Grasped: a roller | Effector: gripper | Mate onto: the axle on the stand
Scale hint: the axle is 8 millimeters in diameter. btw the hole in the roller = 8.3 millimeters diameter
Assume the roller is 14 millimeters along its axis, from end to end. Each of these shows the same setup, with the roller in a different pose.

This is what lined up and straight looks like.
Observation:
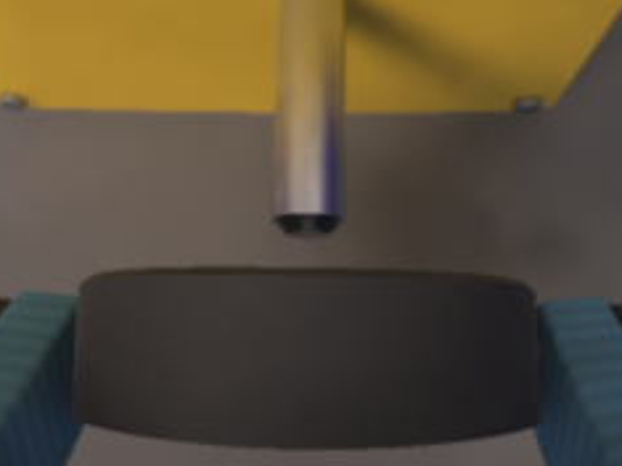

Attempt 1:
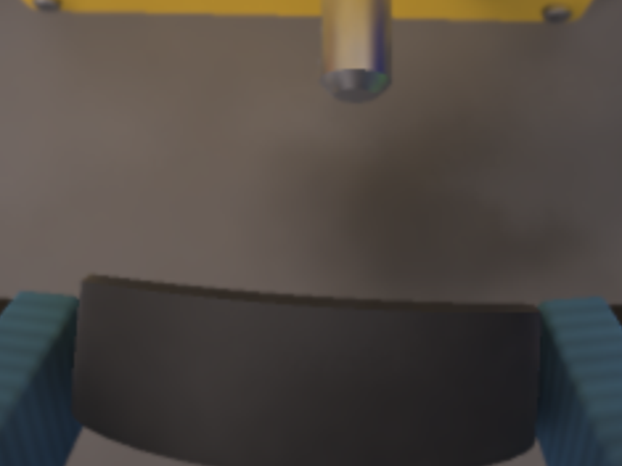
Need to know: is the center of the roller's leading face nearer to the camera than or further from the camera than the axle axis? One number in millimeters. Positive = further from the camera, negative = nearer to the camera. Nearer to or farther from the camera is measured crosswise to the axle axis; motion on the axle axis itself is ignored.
2.6
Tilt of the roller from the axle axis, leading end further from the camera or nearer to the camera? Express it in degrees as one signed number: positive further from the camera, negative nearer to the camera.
-3
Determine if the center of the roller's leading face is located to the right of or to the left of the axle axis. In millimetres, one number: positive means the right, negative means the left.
-4.0
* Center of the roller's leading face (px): [311, 296]
